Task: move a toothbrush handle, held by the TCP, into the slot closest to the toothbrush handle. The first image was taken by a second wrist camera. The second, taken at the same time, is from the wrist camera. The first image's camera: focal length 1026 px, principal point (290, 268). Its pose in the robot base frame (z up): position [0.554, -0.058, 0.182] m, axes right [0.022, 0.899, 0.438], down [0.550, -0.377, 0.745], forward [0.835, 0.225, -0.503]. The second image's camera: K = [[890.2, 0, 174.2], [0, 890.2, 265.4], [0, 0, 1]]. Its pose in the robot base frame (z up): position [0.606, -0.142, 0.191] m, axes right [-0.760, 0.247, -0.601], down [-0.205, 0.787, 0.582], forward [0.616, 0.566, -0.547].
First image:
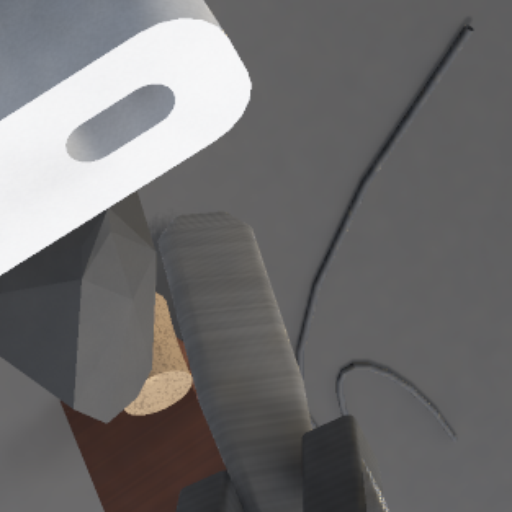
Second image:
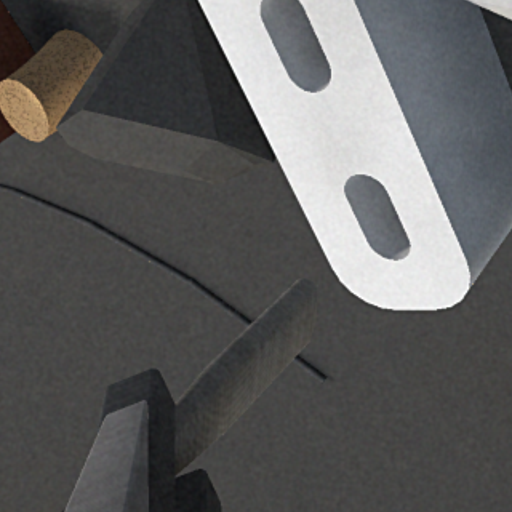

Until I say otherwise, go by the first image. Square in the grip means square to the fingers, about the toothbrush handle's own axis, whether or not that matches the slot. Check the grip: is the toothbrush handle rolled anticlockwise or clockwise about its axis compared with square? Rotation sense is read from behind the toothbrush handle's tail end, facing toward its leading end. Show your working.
Across its leading end, its midline runs from (172, 221) to (228, 216)
Square in the fingers, that would run from (175, 231) to (225, 206)
So it's rolled about 31° clockwise
So: clockwise
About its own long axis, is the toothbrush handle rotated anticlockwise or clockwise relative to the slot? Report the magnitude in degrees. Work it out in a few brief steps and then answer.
Across its leading end, its midline runs from (172, 221) to (228, 216)
Matched to the slot, that would run from (175, 230) to (226, 207)
So it's rolled about 30° clockwise
So: 30° clockwise
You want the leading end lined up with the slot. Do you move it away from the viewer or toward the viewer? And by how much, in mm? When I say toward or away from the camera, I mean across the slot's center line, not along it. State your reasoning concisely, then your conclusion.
The first image: leading end at (200, 219), slot at (121, 123)
The second image: leading end at (312, 302), slot at (377, 218)
Let g be the gap along the axis, d the offset away from the first image's camera, and s the offset to the right in the first image
s ≈ 4.3 mm
In the first image it looks 19.8 mm out along the axis: 0.75 g + 0.66 d - 0.01 s = 19.8
In the second image it looks 1.1 mm across the axis (right is positive): -0.66 d + 0.75 s = 1.1
Solving: g = 23.6 mm, d = 3.2 mm
So: 3.2 mm toward
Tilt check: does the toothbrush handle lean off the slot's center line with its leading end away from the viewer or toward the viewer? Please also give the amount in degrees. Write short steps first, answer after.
If it were straight, the toothbrush handle would be seen about 55° from end-on
It's seen about 49° from end-on
Its tail end leans 55 - 49 = 6° toward the viewer, so its leading end points away from the viewer
So: 6° away
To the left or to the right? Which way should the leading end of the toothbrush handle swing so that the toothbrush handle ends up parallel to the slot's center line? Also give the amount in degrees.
9° left
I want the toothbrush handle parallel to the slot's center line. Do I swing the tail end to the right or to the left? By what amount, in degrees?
9° right
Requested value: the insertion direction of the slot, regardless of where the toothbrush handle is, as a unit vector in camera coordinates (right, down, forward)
[-0.44, -0.75, 0.50]
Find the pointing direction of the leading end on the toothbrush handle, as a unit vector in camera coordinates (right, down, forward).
[-0.27, -0.76, 0.60]
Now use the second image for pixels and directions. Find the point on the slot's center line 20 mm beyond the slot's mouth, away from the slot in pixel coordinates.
(328, 274)
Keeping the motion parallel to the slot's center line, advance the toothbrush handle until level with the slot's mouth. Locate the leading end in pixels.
(370, 234)
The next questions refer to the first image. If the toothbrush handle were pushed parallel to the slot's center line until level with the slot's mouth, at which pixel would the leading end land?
(148, 123)
